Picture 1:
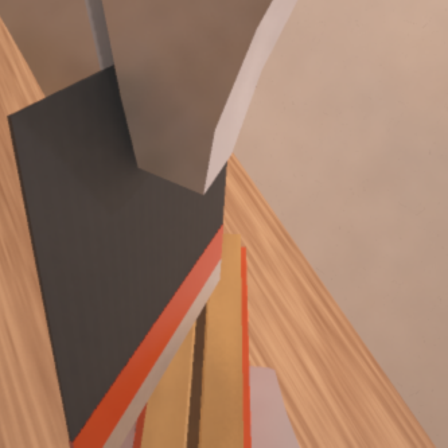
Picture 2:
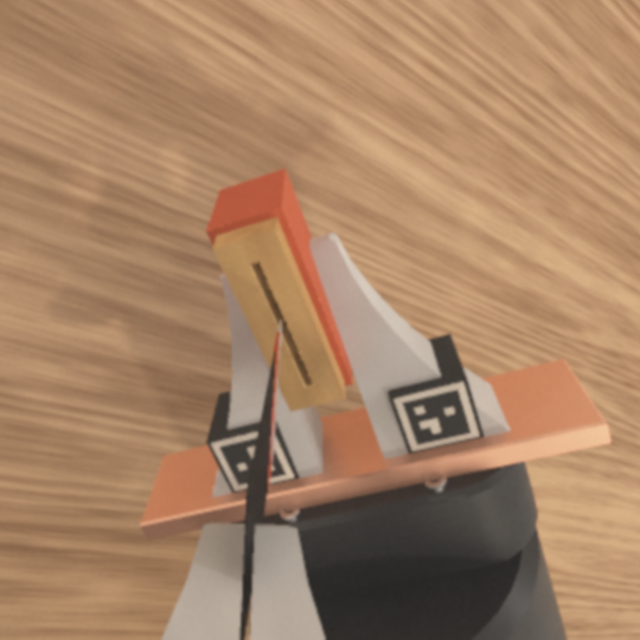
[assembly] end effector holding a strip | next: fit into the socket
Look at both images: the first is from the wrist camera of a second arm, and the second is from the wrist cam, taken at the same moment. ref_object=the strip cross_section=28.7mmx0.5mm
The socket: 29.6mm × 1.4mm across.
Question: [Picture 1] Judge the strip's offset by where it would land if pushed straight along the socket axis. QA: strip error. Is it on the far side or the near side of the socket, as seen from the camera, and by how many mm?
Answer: Near side, 6.6 mm

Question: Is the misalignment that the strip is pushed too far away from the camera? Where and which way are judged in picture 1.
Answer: No

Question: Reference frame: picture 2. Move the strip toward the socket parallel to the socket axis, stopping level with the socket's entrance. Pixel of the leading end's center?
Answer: [278, 360]

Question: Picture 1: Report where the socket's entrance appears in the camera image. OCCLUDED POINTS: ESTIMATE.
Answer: [199, 345]

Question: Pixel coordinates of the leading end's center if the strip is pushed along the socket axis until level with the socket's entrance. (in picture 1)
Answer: [166, 398]

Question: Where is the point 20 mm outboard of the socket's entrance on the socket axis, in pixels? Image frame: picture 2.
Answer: [279, 407]

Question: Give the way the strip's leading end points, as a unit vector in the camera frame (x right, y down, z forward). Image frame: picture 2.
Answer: [0.10, -0.34, 0.94]

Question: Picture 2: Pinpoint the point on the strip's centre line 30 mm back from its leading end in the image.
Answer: [252, 529]

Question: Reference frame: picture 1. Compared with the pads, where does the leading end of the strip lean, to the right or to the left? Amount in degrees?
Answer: Right, 6°

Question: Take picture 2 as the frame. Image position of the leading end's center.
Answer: [276, 390]

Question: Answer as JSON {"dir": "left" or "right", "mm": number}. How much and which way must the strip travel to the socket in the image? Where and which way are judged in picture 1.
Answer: {"dir": "right", "mm": 4.0}

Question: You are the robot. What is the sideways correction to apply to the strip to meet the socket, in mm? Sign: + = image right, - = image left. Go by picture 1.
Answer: +4.0 mm

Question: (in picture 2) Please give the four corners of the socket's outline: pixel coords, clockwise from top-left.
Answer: [250, 265], [258, 262], [312, 385], [306, 387]

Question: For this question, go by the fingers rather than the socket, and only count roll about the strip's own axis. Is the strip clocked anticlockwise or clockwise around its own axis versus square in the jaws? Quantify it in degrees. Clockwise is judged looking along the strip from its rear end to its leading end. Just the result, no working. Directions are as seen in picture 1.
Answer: 0°

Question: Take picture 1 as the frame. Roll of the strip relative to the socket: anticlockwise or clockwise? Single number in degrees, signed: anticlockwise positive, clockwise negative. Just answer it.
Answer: -23

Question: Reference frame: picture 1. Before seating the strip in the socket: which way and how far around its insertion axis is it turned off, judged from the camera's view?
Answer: clockwise 23°

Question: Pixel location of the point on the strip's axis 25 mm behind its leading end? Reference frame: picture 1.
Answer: [164, 184]

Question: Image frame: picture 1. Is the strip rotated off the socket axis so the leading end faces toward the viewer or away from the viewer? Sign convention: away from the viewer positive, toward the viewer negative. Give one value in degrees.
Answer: -8

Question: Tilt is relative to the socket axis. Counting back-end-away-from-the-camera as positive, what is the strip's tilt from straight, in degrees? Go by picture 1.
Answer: 8 degrees

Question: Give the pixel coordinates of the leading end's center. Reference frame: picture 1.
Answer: [166, 365]

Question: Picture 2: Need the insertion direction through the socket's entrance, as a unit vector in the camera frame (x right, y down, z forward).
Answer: [0.04, -0.45, 0.89]

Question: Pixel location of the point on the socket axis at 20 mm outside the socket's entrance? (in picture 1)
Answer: [205, 249]

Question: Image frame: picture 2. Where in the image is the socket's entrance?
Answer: [283, 328]

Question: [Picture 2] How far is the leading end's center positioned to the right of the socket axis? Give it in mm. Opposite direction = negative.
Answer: -0.6
